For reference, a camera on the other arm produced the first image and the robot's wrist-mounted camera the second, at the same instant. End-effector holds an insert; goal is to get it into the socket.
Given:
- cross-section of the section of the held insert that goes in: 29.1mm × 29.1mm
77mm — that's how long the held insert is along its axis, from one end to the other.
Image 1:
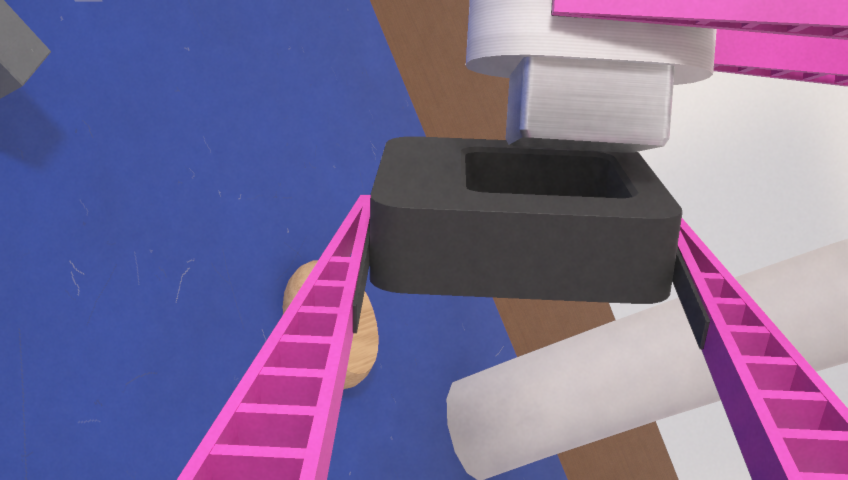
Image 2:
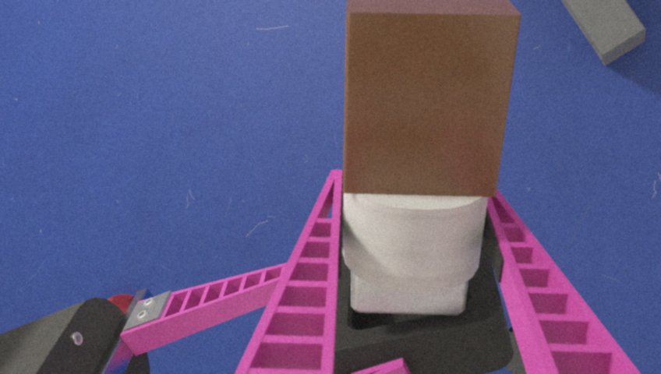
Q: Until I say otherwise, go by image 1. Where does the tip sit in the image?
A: [581, 145]
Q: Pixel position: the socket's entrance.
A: [543, 170]
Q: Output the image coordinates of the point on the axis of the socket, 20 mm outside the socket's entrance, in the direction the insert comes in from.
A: [551, 74]
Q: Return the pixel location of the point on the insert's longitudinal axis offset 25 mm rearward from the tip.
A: [589, 23]
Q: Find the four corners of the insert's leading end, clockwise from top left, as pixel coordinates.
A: [507, 145], [522, 137], [666, 145], [631, 153]
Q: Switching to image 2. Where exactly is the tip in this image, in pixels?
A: [404, 281]
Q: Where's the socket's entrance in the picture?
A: [406, 282]
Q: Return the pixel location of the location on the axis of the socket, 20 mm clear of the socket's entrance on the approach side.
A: [387, 223]
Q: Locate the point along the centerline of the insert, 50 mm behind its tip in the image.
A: [416, 109]
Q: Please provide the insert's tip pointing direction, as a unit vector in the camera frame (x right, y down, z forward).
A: [-0.01, 0.88, 0.47]
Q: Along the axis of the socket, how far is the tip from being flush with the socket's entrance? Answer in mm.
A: 5.4 mm
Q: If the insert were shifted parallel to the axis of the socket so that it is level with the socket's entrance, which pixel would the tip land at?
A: [409, 297]
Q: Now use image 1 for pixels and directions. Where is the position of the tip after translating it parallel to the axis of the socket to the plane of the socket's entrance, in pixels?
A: [578, 170]
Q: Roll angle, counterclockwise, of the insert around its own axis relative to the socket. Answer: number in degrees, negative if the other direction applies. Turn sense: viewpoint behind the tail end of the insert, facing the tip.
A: 1
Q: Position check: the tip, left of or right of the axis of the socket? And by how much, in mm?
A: Right, 7.3 mm
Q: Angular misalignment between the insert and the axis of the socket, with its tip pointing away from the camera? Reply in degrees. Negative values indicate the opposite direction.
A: -18
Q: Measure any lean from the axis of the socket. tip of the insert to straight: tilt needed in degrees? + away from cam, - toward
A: +18°
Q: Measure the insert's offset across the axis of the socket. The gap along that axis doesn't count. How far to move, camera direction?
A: 1.6 mm toward the camera.
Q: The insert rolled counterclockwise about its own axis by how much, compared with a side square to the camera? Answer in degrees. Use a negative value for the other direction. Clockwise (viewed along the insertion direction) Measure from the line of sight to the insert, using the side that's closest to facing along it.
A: 10
